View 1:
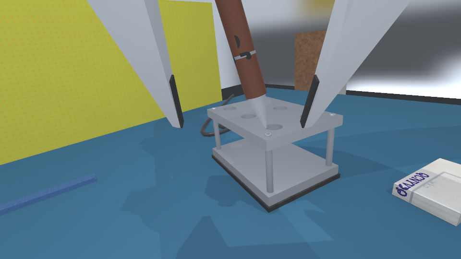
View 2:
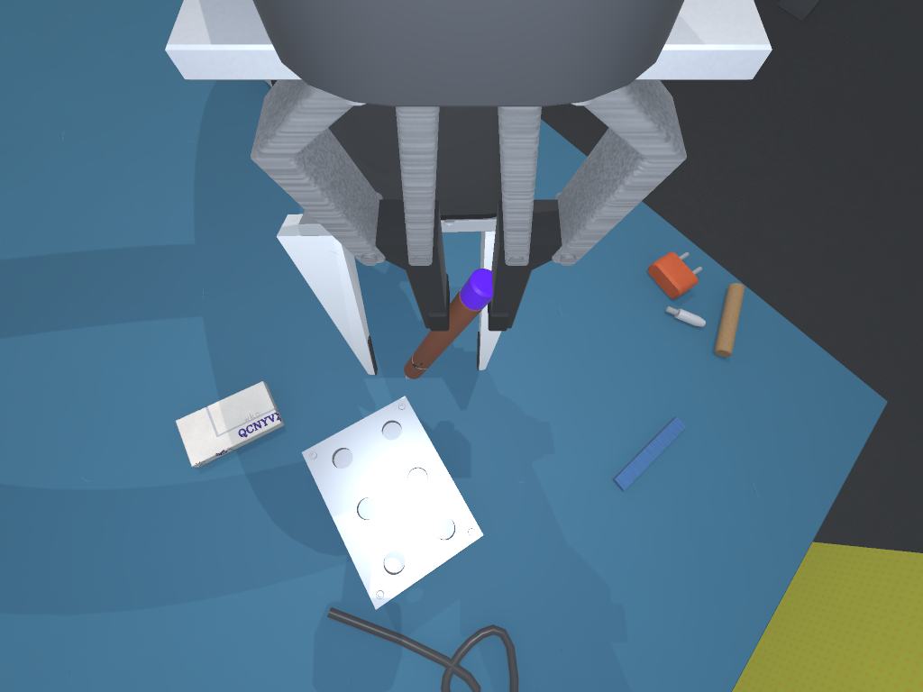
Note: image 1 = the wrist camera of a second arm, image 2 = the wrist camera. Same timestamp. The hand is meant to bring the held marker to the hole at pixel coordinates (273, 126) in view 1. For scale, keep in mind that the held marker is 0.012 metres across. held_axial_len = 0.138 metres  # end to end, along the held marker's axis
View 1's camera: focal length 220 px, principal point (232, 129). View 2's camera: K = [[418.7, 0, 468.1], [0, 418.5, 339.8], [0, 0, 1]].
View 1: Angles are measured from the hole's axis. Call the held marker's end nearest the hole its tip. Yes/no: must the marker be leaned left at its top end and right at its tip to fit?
no
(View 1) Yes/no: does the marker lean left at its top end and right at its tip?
yes
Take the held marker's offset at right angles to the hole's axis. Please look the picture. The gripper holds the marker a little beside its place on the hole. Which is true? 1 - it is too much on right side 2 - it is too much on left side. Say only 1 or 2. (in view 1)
2
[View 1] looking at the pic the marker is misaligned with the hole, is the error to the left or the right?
to the left
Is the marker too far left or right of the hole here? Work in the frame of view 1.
left
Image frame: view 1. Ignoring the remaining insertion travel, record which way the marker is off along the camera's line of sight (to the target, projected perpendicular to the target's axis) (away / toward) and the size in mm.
Toward, 32.8 mm
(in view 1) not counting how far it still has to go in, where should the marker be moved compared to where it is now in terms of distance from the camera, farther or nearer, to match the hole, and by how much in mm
farther, 32.8 mm
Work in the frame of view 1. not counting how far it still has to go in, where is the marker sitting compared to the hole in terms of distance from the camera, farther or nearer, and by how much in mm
nearer, 32.8 mm
